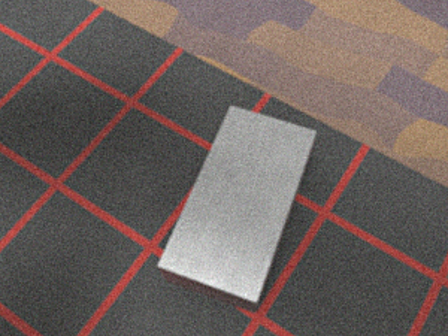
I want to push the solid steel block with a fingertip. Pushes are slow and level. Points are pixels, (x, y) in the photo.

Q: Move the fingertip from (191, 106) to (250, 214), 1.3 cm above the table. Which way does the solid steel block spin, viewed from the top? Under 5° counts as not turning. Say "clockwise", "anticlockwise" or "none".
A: clockwise
